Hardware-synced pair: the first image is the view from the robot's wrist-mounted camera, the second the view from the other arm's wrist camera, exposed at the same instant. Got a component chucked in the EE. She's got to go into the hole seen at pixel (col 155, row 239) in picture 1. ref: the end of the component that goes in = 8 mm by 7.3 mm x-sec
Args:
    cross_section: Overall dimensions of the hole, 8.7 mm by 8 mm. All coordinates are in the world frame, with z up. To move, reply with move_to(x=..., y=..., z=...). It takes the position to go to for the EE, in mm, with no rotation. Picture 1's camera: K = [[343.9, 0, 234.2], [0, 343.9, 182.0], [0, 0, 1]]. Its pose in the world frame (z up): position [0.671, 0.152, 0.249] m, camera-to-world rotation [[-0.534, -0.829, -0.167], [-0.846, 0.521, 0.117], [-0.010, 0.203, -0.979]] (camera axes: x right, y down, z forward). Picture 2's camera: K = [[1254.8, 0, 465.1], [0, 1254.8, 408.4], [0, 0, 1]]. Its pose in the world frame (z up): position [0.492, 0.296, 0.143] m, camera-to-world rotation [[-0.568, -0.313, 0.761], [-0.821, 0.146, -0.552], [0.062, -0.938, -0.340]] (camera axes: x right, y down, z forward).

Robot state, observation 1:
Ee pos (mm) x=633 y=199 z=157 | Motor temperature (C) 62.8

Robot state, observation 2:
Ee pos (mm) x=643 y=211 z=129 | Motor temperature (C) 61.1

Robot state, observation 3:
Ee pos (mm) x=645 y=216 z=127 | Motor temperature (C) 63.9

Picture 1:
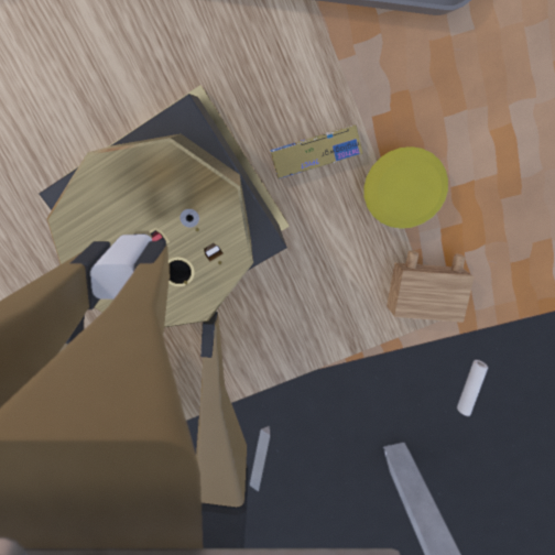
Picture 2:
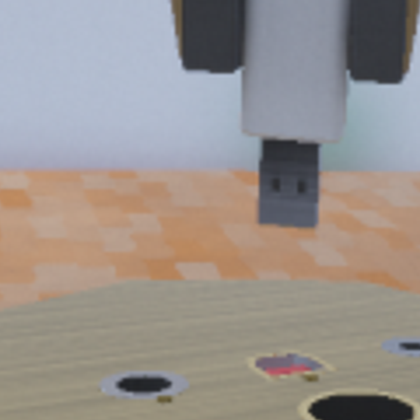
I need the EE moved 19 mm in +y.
move_to(x=645, y=235, z=127)
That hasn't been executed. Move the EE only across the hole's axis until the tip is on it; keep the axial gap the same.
move_to(x=638, y=219, z=127)
